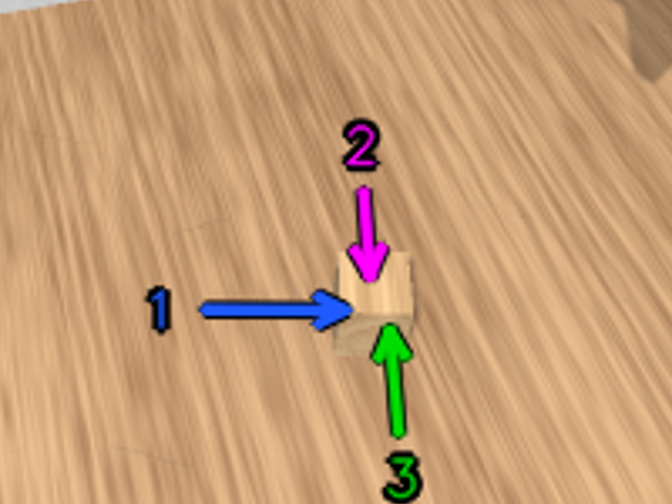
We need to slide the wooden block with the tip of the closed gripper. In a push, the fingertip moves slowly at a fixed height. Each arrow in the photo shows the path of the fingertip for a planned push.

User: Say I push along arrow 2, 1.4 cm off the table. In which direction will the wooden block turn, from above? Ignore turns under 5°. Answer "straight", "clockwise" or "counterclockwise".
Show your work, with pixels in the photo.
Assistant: The push goes from [363, 191] to [370, 275].
In the photo, it goes mostly down.
The center of mass is at [370, 304]. Projected to the push's height, it's at [371, 297].
The push's line passes through the center of mass.
Pushing down, through the center of mass, slides it with almost no turn.
Answer: straight
